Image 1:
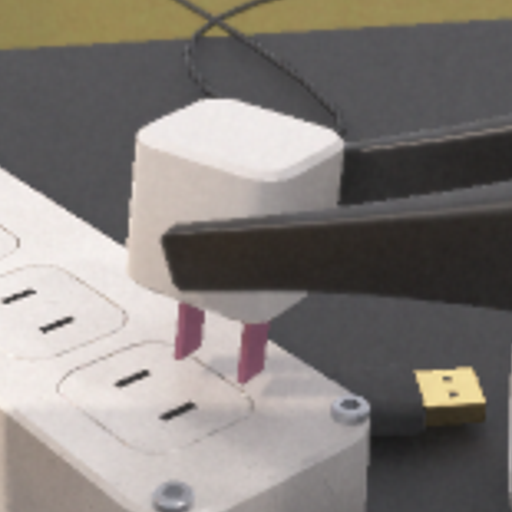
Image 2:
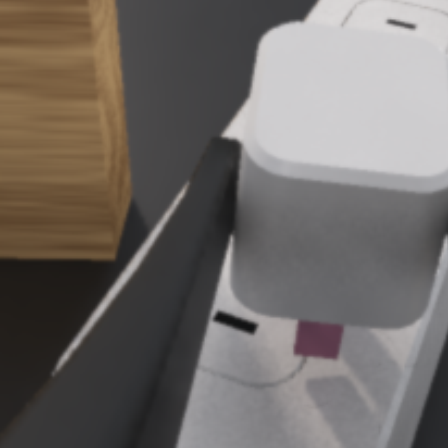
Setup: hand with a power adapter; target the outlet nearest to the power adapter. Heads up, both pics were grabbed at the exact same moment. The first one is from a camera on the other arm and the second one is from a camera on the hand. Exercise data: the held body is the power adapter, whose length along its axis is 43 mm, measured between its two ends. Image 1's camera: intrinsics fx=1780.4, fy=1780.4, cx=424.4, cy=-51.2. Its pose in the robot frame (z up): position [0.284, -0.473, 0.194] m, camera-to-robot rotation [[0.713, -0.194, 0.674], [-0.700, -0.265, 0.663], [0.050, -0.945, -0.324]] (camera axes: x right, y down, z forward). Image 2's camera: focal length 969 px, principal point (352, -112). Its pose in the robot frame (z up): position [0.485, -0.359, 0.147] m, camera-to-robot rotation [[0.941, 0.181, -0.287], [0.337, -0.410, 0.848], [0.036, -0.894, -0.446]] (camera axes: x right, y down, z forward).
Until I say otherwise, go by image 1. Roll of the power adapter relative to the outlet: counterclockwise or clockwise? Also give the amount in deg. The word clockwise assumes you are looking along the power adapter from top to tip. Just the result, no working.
19° counterclockwise

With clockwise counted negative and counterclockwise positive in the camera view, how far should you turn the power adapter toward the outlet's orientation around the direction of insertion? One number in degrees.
-19°

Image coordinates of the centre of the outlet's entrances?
(155, 394)

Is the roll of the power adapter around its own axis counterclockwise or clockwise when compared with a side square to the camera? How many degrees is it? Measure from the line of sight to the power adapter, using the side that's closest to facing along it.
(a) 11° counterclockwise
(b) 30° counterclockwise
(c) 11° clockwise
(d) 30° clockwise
d

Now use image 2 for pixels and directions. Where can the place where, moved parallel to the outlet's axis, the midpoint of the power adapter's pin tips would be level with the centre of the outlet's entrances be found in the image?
(317, 325)

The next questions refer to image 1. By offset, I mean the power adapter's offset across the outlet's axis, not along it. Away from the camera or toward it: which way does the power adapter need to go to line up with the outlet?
toward

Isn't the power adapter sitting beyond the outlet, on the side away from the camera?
Yes

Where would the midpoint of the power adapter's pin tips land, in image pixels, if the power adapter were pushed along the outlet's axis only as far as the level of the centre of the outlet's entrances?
(218, 376)

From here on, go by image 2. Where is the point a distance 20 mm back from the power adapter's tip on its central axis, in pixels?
(334, 219)

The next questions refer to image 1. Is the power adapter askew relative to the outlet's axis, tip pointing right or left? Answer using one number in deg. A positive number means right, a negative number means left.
-5

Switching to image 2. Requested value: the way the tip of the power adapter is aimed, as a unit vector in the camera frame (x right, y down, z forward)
[-0.13, 0.87, 0.47]

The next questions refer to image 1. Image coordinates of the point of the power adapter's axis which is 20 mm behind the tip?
(229, 258)

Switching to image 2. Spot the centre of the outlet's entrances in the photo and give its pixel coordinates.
(253, 289)

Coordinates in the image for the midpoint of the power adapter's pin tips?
(317, 315)

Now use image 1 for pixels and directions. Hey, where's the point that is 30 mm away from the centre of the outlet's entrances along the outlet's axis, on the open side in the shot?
(155, 235)

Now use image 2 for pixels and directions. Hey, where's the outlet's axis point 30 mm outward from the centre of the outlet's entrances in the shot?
(251, 137)

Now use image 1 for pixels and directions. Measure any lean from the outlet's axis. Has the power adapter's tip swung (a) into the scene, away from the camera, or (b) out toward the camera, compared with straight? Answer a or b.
b

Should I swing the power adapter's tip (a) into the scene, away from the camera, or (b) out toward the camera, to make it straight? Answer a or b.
a

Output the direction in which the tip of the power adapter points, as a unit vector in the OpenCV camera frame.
[-0.12, 0.96, 0.25]

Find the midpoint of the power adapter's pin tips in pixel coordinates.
(218, 366)

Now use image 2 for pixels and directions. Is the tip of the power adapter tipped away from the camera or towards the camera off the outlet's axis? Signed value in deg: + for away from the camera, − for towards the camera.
2
